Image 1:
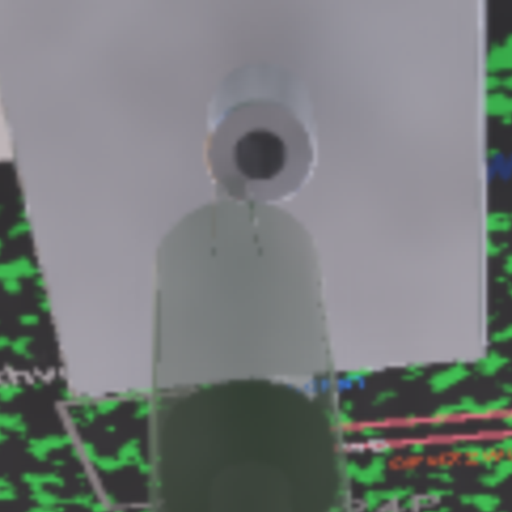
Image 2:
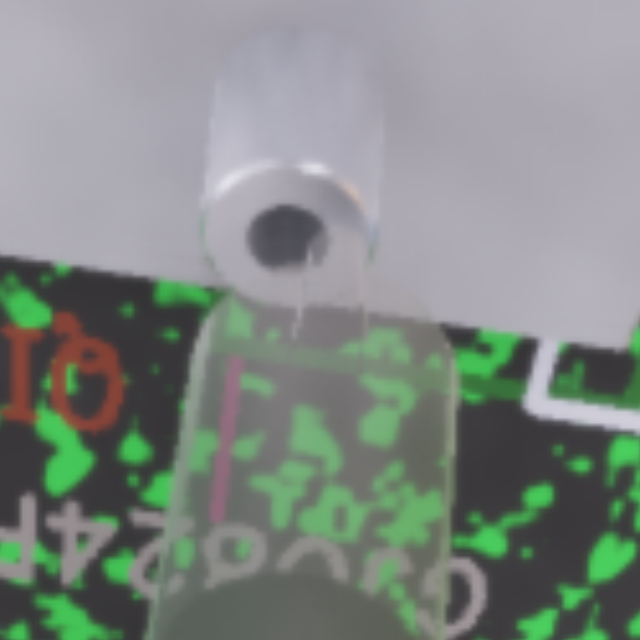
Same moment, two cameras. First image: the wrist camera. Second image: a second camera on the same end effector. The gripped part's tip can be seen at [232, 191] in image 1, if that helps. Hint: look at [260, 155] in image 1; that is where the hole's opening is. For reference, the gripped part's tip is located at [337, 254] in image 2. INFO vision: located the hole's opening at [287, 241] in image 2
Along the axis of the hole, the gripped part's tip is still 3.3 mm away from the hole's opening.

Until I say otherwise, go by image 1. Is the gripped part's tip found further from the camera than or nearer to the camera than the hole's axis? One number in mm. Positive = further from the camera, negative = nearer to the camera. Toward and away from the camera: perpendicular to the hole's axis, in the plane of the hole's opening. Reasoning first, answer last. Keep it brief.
Image 1: leading end at [232, 191], hole at [260, 155]
Image 2: leading end at [337, 254], hole at [287, 241]
Let g be the gap along the axis, d the offset away from image 1's camera, and s the offset to the right in image 1
s ≈ -3.1 mm
In image 1 it looks 4.2 mm out along the axis: 0.4 g + 0.92 d + 0.02 s = 4.2
In image 2 it looks 0.5 mm out along the axis: 0.7 g - 0.7 d - 0.16 s = 0.5
Solving: g = 3.2 mm, d = 3.2 mm
Final answer: 3.2

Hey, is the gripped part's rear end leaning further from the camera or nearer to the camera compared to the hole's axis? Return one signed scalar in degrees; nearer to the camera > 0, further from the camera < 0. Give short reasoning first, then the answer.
Leading end at [232, 191]
30 mm back along its center line: [242, 366]
If it were straight, that would be at [224, 322]
The difference has a component of 45.0 px further from the camera
At about 8.56 px/mm, that's 45.0 / 8.56 = 5.3 mm
Its rear end leans asin(5.3 / 30) = 10° that way, so its leading end points nearer to the camera
Final answer: -10
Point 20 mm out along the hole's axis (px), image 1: [258, 232]
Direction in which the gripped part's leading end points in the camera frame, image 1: [-0.05, -0.73, 0.69]
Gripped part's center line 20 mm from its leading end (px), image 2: [317, 444]
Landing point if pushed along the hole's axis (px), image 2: [340, 218]
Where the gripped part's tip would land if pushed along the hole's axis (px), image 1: [233, 179]
